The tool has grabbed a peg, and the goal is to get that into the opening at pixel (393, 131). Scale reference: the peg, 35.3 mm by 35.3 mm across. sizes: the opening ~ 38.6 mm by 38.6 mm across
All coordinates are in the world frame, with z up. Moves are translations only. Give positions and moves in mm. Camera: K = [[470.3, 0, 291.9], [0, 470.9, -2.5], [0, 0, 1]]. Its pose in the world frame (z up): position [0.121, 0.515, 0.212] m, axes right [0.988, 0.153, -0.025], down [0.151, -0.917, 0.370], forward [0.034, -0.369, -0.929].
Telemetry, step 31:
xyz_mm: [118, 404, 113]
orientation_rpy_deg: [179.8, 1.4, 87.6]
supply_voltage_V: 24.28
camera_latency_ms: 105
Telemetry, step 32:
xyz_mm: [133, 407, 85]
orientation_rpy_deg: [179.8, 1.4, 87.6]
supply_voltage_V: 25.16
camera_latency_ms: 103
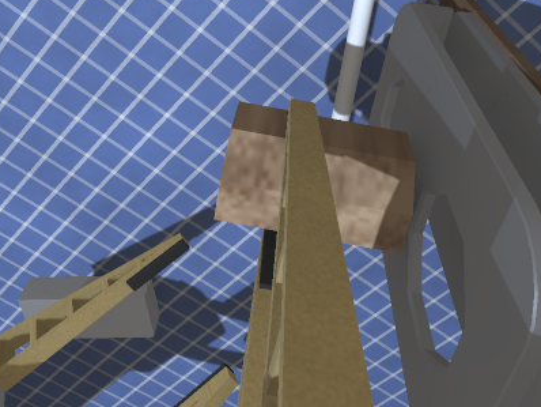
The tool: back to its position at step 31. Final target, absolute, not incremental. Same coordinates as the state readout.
[118, 404, 113]
